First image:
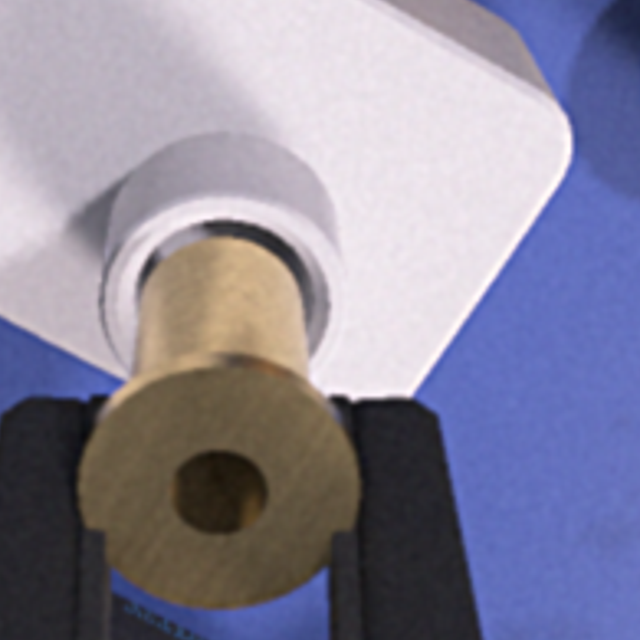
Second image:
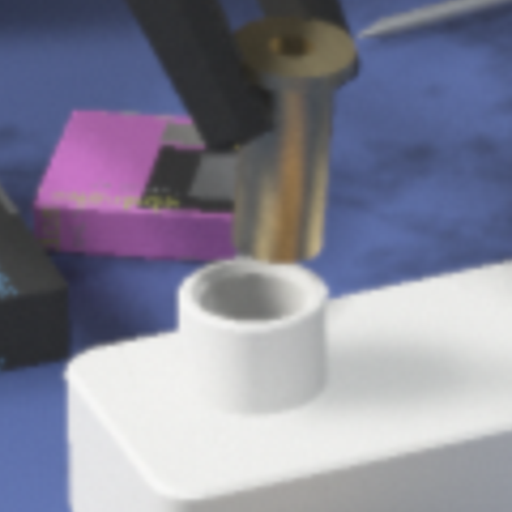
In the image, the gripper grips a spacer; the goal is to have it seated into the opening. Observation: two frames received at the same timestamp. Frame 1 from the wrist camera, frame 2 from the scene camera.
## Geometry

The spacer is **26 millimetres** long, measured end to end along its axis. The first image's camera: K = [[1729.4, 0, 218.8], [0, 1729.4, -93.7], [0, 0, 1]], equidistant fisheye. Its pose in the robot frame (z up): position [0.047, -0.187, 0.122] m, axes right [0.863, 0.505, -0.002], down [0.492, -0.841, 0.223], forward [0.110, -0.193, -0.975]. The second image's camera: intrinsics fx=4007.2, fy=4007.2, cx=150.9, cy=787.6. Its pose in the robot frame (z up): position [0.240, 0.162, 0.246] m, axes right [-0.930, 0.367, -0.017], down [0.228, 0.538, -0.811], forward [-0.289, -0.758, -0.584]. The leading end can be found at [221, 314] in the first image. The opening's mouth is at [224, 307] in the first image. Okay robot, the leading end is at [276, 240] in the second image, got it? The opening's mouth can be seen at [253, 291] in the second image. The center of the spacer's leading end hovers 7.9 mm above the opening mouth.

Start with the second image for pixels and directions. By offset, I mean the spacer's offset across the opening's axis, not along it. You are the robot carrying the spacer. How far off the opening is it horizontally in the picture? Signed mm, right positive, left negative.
+2.8 mm

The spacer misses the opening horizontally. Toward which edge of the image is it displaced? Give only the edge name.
right

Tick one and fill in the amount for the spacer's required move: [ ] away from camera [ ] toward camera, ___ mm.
Away from camera, 1.9 mm

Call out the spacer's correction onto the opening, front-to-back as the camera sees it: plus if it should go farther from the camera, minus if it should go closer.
+1.9 mm

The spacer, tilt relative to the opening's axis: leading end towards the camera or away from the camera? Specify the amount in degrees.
away, 3 degrees

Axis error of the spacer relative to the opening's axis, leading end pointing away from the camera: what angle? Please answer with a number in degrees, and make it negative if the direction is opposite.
3

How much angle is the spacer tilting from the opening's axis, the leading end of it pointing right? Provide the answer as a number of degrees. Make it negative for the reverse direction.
-4
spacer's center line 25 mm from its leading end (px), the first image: [219, 484]
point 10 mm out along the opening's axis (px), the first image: [224, 373]
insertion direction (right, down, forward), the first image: [0.00, -0.22, 0.97]
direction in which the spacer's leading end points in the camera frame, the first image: [0.00, -0.14, 0.99]
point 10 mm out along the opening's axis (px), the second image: [253, 217]
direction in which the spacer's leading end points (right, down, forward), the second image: [-0.05, 0.78, 0.62]
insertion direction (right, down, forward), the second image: [0.02, 0.81, 0.58]
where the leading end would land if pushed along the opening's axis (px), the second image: [276, 298]
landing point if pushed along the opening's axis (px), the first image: [221, 265]
